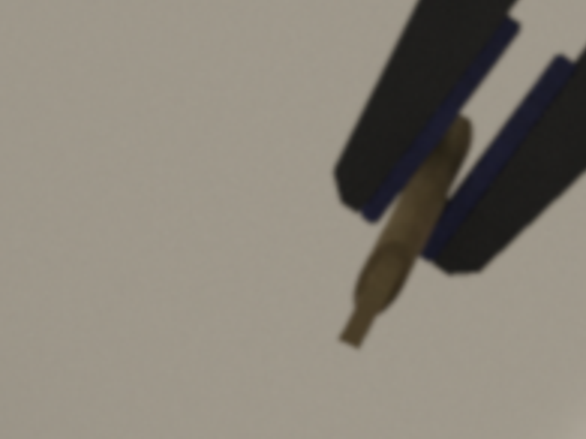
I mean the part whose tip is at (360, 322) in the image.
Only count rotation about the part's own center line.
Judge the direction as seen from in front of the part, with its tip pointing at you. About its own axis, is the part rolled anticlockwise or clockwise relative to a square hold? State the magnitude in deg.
Anticlockwise, 9.5°
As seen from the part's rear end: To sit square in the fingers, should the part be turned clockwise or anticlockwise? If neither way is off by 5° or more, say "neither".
Anticlockwise
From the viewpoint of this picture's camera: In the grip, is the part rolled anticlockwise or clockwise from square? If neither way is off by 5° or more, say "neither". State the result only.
Anticlockwise
